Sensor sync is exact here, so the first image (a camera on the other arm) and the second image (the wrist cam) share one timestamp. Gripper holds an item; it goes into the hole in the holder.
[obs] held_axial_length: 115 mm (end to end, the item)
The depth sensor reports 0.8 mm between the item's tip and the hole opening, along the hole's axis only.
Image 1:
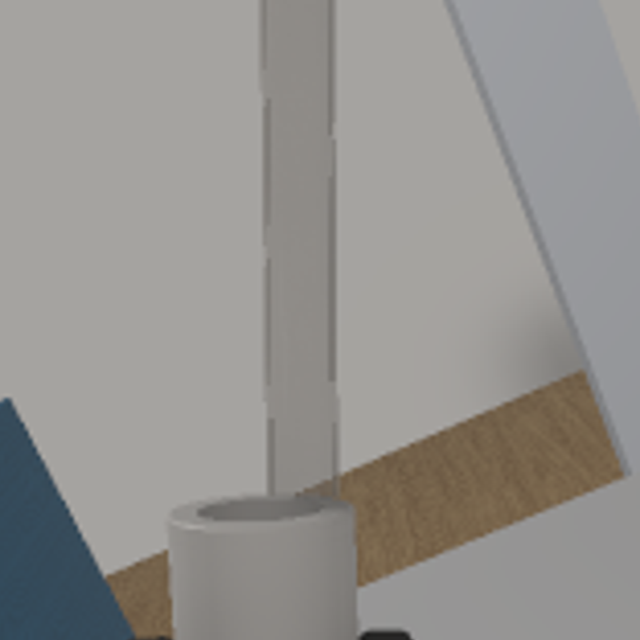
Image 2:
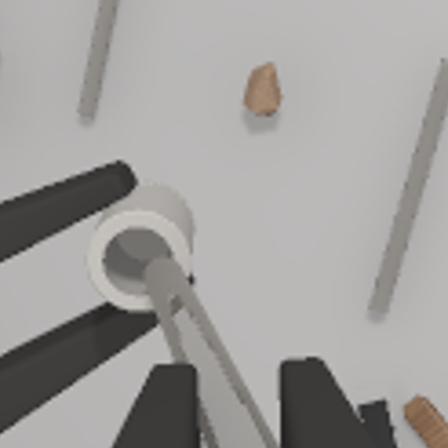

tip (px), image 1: (302, 495)
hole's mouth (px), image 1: (260, 509)
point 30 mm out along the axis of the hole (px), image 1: (247, 244)
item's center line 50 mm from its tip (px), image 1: (297, 62)
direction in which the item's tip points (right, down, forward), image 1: [0.01, 1.00, 0.10]
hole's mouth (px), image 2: (138, 262)
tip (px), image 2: (163, 276)
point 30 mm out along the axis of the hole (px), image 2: (127, 302)
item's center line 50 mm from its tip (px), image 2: (192, 340)
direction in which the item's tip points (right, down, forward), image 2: [-0.17, -0.26, 0.95]
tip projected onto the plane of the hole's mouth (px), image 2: (163, 275)
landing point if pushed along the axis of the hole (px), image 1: (302, 502)
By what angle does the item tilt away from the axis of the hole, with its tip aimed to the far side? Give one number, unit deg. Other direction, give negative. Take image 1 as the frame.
-9
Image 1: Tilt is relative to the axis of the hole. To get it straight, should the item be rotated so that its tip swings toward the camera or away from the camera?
Away from the camera
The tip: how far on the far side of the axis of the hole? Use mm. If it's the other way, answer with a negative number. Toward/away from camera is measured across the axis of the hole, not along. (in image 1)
3.3
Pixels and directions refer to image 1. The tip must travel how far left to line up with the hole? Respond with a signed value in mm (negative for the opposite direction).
5.1
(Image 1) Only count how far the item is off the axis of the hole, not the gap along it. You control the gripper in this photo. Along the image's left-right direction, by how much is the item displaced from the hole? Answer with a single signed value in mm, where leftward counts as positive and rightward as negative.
-5.1 mm
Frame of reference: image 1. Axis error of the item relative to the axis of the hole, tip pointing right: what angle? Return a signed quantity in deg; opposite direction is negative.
-2
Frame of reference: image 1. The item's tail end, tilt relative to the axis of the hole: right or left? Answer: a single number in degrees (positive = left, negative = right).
-2
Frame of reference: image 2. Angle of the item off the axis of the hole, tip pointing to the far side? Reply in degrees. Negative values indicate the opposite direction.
4
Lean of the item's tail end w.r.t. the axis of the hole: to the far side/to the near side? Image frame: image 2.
near side
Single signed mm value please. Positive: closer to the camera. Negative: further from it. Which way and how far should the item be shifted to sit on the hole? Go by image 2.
1.6
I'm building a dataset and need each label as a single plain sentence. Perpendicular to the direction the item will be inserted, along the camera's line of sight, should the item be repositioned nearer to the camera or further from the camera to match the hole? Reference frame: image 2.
It should be repositioned nearer to the camera.
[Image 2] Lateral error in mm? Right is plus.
5.8 mm
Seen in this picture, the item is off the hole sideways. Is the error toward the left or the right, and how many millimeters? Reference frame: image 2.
Toward the right, 5.8 mm
